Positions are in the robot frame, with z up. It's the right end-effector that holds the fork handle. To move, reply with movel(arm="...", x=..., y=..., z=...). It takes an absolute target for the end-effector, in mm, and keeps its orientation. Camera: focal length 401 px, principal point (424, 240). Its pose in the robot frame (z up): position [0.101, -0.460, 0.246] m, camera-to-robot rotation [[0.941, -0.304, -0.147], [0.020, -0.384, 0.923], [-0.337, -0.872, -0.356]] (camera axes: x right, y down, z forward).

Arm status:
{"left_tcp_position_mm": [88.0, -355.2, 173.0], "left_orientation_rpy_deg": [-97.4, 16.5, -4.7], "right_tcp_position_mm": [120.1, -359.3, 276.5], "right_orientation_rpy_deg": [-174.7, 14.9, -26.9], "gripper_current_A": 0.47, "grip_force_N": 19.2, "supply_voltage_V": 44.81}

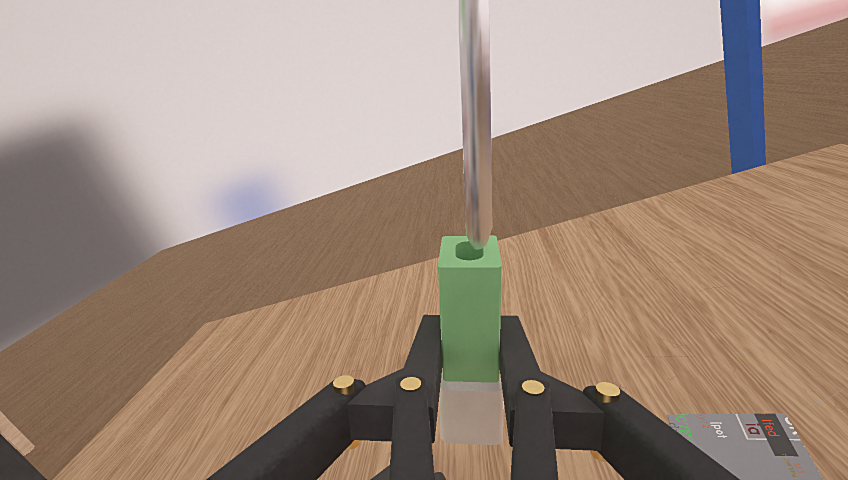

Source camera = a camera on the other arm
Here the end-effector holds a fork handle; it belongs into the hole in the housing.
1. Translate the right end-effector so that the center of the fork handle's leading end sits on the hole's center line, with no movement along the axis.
movel(arm="right", x=117.7, y=-355.9, z=277.2)
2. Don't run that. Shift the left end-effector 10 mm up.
movel(arm="left", x=88.0, y=-355.2, z=183.0)
